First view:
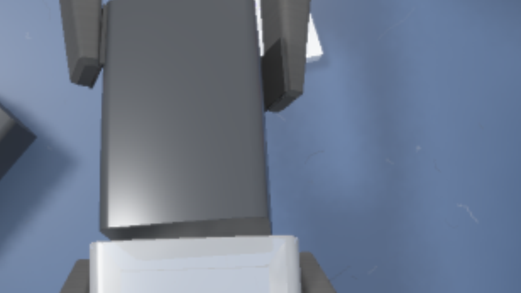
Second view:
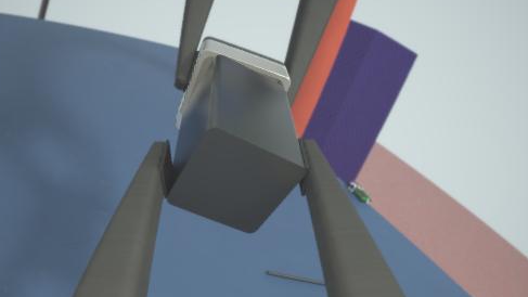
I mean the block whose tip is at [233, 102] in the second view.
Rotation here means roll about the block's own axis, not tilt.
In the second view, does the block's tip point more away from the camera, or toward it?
away
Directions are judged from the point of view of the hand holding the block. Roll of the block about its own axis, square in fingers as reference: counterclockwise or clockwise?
clockwise
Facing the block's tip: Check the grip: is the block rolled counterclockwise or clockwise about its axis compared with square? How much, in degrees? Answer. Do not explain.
counterclockwise, 29.9 degrees
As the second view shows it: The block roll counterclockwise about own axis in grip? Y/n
no
